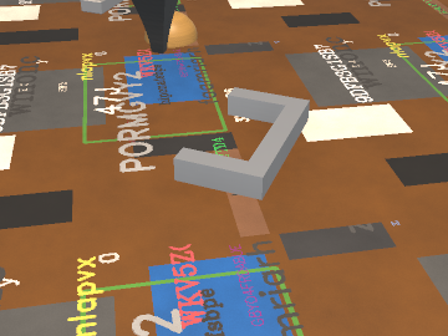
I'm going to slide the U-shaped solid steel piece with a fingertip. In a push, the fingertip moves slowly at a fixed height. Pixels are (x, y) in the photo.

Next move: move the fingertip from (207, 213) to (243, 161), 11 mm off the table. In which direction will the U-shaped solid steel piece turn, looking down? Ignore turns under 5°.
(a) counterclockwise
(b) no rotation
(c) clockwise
b

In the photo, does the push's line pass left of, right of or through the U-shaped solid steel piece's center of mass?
Through it

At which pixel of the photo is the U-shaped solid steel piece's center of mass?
(259, 140)

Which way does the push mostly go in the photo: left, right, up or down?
up
